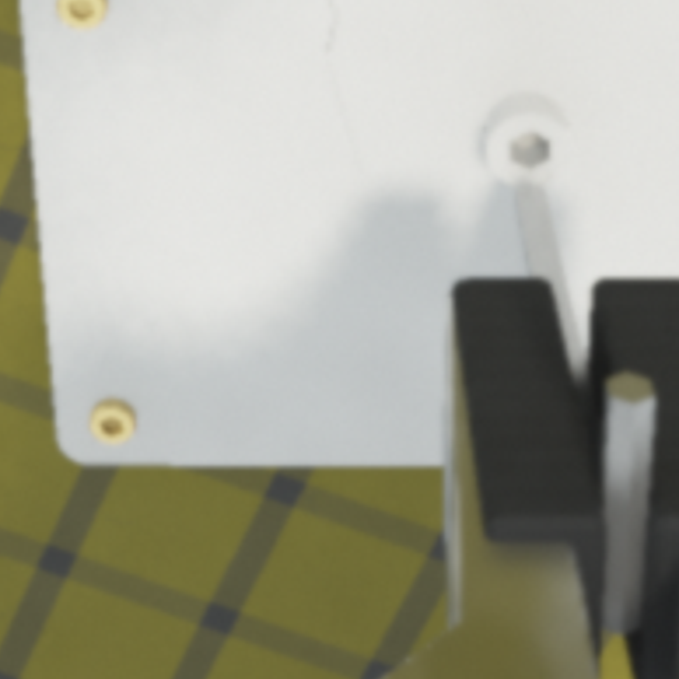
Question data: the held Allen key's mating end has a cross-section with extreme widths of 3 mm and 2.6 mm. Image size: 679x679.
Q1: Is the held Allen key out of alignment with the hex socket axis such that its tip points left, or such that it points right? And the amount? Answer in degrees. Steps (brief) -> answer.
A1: Tip at (529, 194)
30 mm back along its center line: (581, 432)
If it were straight, that would be at (564, 436)
The difference has a component of 17.9 px right
At about 14.14 px/mm, that's 17.9 / 14.14 = 1.3 mm
Its rear end leans asin(1.3 / 30) = 2° that way, so its tip points left
=> Left, 2°
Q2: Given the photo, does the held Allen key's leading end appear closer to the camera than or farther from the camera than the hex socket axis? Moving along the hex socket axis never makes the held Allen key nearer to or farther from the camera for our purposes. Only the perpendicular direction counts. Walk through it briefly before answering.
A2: Tip at (529, 194), hex socket at (529, 151)
Gap along the axis ≈ 1.2 mm
Pushed straight in, it lands at (528, 186)
Its miss has a component of 35.1 px farther from the camera
Scale that way ≈ 10.02 px/mm
Offset = 35.1 / 10.02 = 3.5 mm
=> Farther
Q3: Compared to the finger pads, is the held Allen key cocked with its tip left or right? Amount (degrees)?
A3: 0°
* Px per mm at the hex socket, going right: 11.6
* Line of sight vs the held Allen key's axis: 34°
